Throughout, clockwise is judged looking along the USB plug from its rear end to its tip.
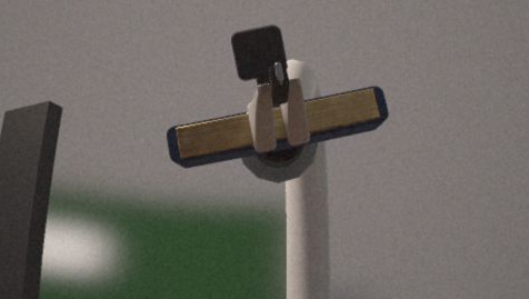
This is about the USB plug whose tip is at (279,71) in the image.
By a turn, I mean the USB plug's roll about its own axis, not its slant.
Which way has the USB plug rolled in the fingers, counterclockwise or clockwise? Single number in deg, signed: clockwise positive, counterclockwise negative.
0
